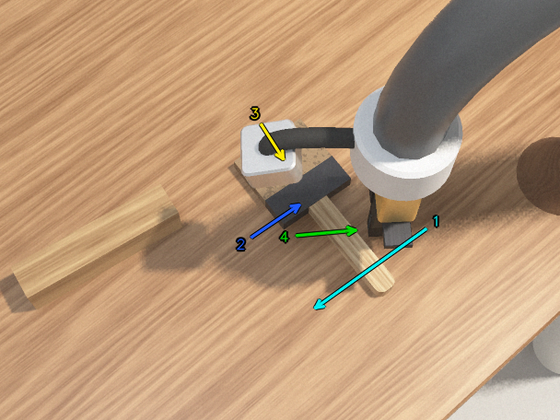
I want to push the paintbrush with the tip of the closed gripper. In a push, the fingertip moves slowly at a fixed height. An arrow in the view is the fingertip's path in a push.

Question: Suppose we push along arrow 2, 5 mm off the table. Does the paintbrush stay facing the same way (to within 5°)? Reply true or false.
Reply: true

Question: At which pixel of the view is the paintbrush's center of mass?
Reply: (310, 195)

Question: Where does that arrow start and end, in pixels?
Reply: From (251, 237) to (299, 205)
